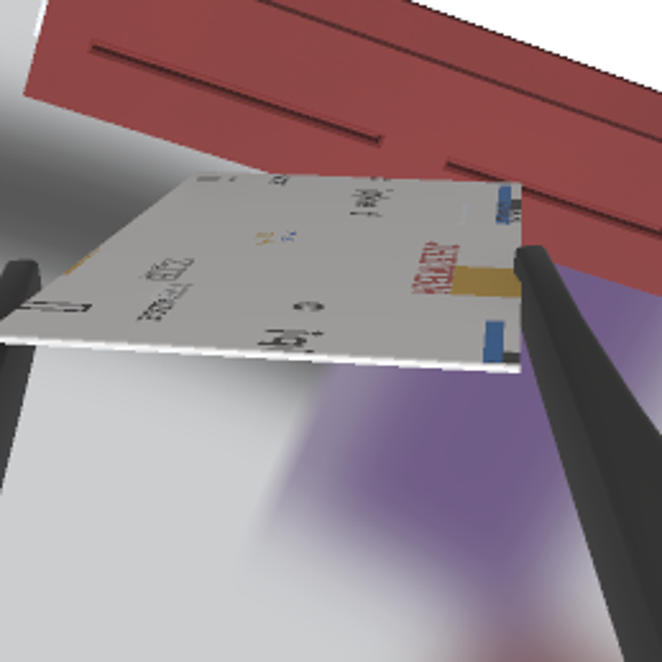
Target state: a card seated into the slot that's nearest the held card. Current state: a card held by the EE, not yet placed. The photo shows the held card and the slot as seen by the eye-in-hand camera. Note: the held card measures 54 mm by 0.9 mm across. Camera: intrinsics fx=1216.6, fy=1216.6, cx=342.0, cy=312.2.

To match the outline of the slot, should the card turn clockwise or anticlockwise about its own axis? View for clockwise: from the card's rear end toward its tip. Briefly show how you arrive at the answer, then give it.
Across its tip, its midline runs from [206, 173] to [513, 185]
Matched to the slot, that would run from [214, 119] to [499, 239]
So it's rolled about 21° anticlockwise
=> Clockwise

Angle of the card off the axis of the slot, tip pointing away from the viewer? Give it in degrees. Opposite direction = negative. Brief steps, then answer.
Tip at [357, 179]
50 mm back along its center line: [305, 258]
If it were straight, that would be at [388, 345]
The difference has a component of 84.0 px toward the viewer
At about 6.62 px/mm, that's 84.0 / 6.62 = 12.7 mm
Its rear end leans asin(12.7 / 50) = 15° that way, so its tip points away from the viewer
=> 15

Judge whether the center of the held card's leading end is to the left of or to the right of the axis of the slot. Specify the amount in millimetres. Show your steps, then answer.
Tip at [357, 179], slot at [240, 95]
Gap along the axis ≈ 27.1 mm
Pushed straight in, it lands at [345, 115]
Its miss has a component of 102.2 px to the right
Scale that way ≈ 5.47 px/mm
Offset = 102.2 / 5.47 = 18.7 mm
=> Right, 18.7 mm

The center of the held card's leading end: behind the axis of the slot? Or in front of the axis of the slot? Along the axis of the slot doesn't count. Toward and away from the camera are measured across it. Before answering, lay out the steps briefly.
Tip at [357, 179], slot at [240, 95]
Gap along the axis ≈ 27.1 mm
Pushed straight in, it lands at [345, 115]
Its miss has a component of 30.5 px away from the viewer
Scale that way ≈ 5.14 px/mm
Offset = 30.5 / 5.14 = 5.9 mm
=> Behind

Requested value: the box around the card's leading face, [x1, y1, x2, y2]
[206, 171, 513, 188]

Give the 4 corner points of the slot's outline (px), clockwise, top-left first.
[98, 43], [377, 136], [374, 143], [95, 51]

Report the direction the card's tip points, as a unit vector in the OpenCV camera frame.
[0.14, -0.30, 0.94]

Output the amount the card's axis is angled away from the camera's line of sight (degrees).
14°

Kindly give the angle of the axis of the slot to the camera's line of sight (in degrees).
22°

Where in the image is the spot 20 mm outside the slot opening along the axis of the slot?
[240, 139]
